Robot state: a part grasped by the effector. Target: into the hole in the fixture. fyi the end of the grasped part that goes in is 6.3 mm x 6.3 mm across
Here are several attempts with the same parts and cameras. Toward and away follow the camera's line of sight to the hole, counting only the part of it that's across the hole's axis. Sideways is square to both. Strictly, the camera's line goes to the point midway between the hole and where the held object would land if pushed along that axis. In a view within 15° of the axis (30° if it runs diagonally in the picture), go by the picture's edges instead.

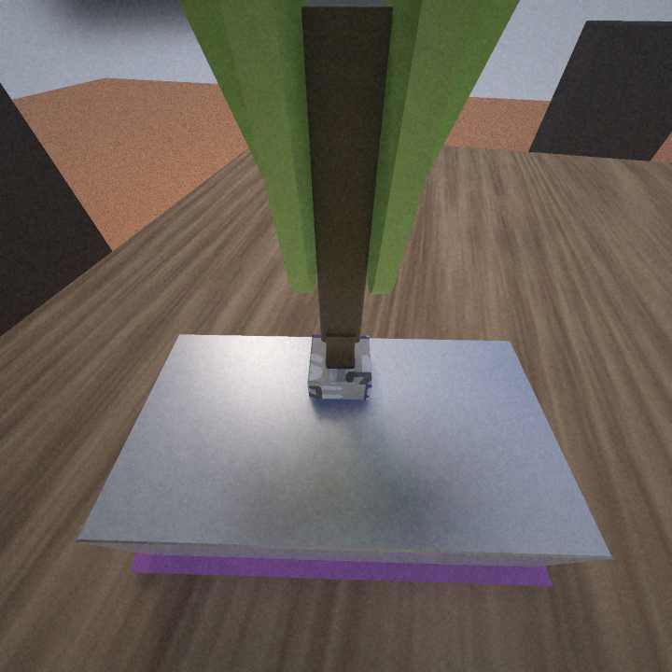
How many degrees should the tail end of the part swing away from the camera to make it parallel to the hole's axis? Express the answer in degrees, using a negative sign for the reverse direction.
0
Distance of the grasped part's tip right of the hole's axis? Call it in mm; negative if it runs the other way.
0.0
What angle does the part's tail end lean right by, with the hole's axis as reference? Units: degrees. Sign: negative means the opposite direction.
0
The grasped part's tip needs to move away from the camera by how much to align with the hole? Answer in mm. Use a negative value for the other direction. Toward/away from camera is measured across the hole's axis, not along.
0.0
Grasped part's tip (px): [340, 355]

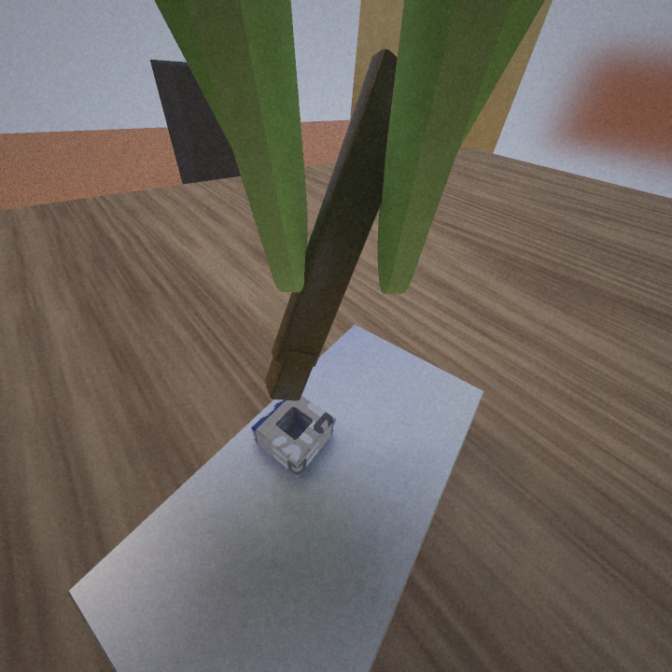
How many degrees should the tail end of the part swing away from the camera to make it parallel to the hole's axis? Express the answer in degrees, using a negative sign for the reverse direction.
-20
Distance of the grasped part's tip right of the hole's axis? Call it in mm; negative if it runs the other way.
-2.4
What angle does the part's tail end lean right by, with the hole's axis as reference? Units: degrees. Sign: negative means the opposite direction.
21
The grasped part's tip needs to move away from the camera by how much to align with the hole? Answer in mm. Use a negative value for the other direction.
1.9
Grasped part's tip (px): [281, 391]

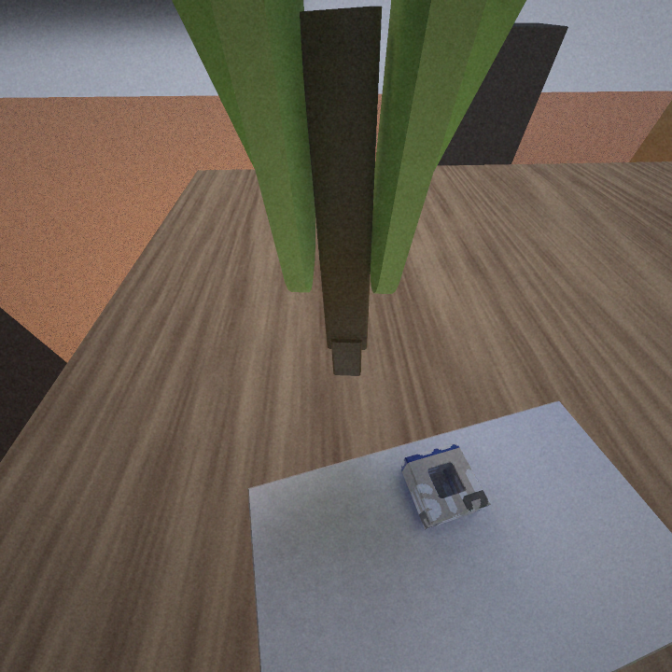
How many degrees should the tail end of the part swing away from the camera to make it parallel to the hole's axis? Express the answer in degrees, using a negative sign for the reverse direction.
-5
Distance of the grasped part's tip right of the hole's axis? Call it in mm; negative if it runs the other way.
-30.1
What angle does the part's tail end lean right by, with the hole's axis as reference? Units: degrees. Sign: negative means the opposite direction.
-5
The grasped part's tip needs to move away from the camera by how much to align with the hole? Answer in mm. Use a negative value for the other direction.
-7.4
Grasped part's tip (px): [347, 365]

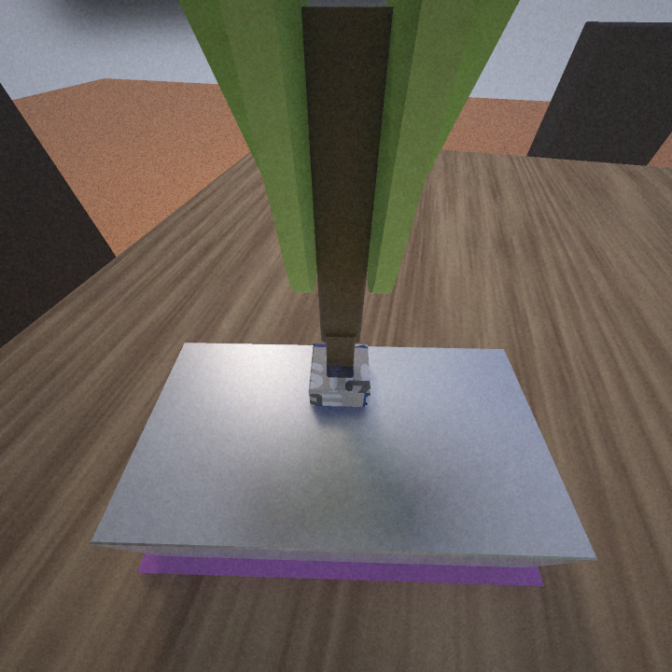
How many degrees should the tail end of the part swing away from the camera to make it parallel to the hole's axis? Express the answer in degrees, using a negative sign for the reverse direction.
0
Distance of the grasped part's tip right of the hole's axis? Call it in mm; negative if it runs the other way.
0.0
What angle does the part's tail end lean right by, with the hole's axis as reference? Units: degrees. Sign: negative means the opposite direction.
0
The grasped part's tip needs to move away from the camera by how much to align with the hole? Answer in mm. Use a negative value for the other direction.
0.0
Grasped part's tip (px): [340, 355]

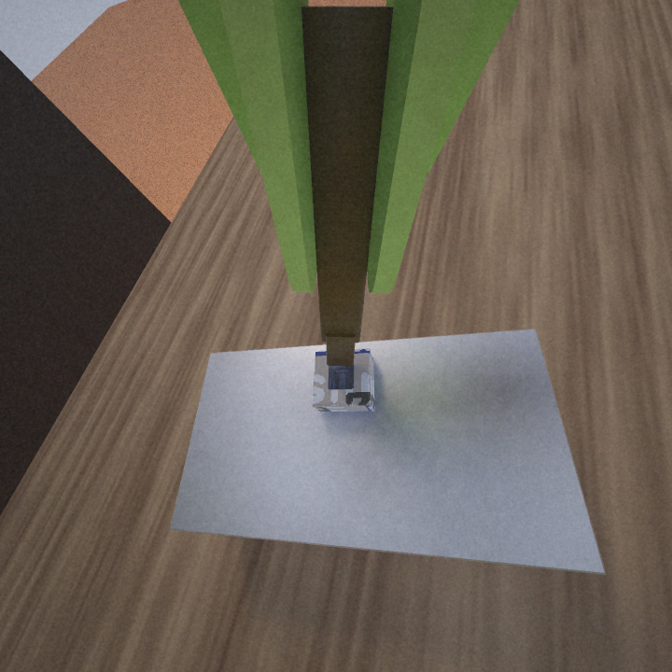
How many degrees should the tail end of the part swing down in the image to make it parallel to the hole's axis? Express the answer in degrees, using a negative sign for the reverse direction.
15
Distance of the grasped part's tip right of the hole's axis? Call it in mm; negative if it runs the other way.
1.2
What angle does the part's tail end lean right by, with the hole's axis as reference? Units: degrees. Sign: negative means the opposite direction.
14
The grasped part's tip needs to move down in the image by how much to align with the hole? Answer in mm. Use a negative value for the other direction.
3.4
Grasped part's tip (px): [340, 355]

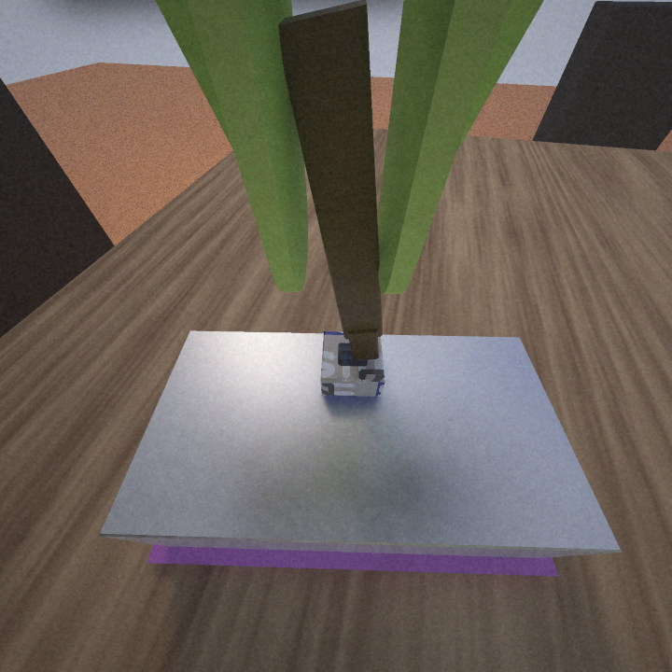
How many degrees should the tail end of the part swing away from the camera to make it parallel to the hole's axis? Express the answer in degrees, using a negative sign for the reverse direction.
3
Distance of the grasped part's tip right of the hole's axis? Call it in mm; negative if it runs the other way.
3.1
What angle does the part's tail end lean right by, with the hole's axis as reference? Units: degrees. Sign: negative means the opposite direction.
-9
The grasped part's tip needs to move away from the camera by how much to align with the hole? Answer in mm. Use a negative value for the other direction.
-1.3
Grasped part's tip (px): [365, 349]
